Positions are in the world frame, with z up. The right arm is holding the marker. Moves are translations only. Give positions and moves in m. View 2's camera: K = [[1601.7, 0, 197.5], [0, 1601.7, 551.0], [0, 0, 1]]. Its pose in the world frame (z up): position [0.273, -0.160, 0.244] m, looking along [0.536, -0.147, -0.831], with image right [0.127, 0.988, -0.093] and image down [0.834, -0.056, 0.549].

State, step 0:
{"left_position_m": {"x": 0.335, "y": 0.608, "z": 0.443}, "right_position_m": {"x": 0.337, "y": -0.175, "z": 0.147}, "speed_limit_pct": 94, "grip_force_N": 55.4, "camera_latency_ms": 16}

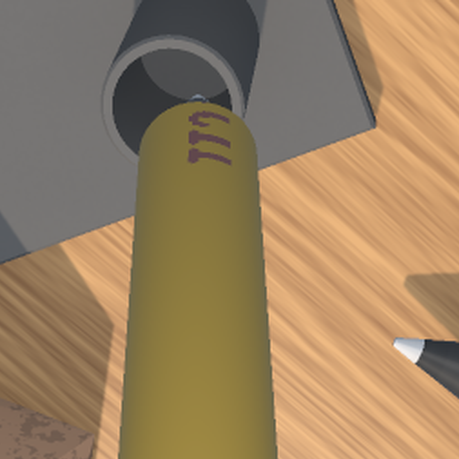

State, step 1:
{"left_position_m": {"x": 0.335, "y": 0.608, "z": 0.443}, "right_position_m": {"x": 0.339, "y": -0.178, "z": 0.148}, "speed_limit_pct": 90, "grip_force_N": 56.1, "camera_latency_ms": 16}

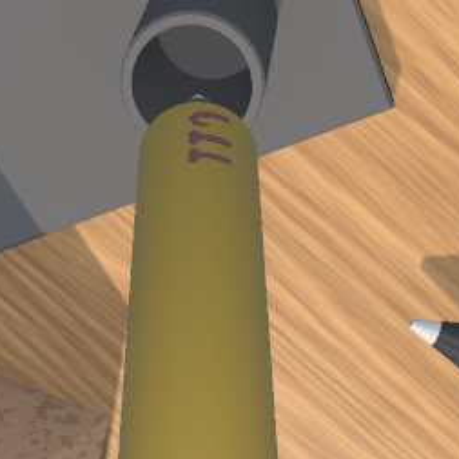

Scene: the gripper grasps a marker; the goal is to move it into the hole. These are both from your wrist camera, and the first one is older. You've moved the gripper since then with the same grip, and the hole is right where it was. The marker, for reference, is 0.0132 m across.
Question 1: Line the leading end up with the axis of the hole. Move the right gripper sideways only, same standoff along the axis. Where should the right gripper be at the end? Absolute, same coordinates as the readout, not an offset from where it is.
{"x": 0.340, "y": -0.180, "z": 0.148}

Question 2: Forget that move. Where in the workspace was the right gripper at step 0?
{"x": 0.337, "y": -0.175, "z": 0.147}
